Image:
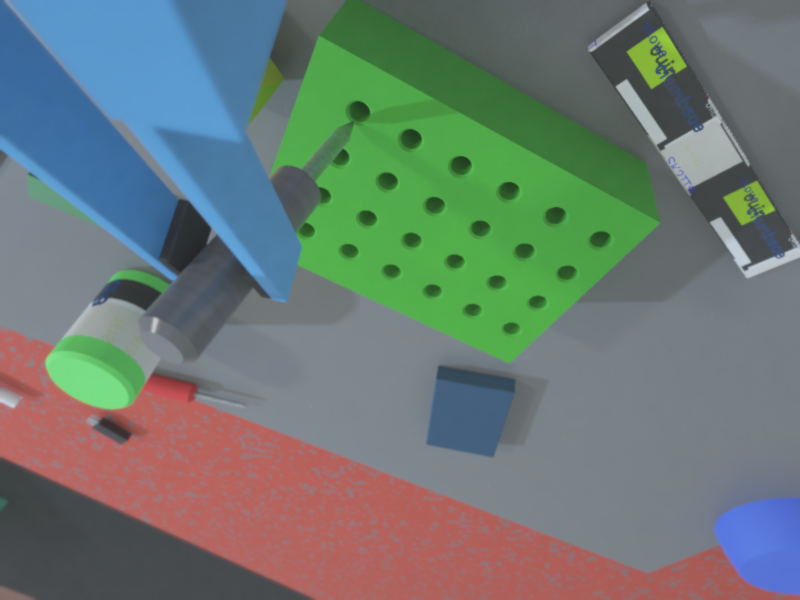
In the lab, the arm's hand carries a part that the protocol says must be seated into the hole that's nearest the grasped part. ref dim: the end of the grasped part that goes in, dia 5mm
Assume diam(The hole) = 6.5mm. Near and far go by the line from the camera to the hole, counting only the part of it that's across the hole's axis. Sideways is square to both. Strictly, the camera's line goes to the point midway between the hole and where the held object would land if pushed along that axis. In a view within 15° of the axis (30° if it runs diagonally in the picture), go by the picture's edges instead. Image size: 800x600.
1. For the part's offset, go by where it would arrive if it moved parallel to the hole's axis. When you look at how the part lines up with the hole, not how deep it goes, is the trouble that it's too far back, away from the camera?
Yes

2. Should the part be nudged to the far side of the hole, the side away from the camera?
No

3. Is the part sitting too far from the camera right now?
Yes

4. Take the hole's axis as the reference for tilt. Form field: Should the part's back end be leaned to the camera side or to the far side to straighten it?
The back end should be leaned 9° to the camera side.

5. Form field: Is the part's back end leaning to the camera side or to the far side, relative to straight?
The back end leans 9° to the far side.

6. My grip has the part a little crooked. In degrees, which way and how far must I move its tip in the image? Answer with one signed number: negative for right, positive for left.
9°
